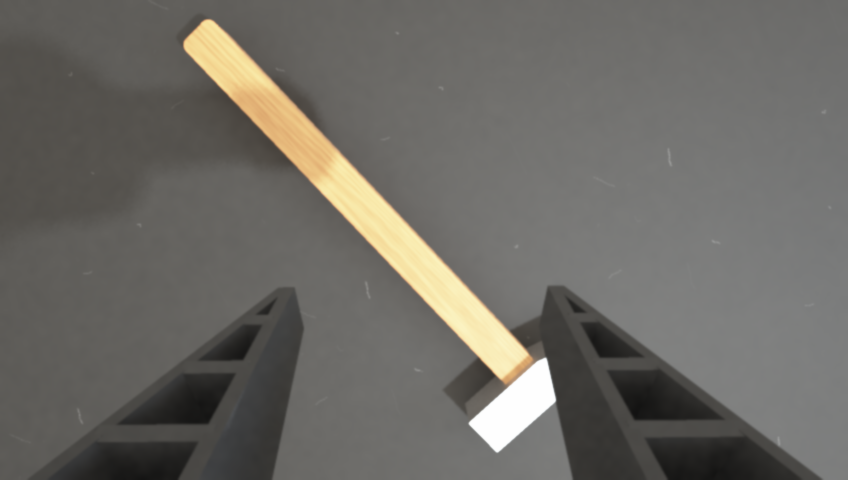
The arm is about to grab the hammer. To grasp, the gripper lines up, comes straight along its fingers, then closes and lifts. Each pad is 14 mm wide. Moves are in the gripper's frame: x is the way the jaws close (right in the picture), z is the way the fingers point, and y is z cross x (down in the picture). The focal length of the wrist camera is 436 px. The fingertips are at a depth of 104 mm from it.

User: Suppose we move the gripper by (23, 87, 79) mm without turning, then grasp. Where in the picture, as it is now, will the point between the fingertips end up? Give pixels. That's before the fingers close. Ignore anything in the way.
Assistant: (467, 322)

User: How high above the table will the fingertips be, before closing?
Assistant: 15 mm

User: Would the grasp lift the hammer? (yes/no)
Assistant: no
